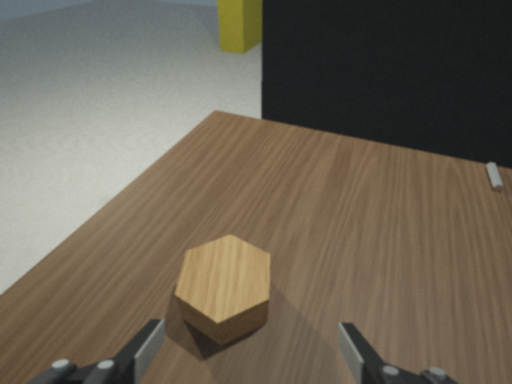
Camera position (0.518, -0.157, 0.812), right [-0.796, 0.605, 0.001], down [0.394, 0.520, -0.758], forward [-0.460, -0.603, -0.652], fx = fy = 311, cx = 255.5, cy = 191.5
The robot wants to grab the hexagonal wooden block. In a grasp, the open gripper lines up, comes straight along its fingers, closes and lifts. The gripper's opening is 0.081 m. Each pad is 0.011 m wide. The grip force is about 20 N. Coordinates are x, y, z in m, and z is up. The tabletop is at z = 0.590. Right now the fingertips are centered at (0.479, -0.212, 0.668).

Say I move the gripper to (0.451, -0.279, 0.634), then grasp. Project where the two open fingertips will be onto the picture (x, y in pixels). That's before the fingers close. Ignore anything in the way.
(169, 255) and (283, 257)

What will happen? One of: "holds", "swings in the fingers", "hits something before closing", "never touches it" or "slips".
never touches it

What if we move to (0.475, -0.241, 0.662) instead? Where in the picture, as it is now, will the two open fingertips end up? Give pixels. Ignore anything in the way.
(149, 288) and (299, 291)

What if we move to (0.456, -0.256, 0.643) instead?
(174, 273) and (301, 275)

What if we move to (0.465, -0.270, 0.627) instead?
(158, 280) and (276, 282)

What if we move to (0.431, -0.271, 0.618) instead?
(202, 262) and (309, 263)

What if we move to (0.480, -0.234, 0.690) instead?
(132, 273) and (307, 276)

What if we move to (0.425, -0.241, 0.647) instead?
(228, 260) and (354, 262)

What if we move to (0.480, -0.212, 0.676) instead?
(157, 324) and (338, 327)

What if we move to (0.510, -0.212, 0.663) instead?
(97, 379) and (285, 383)
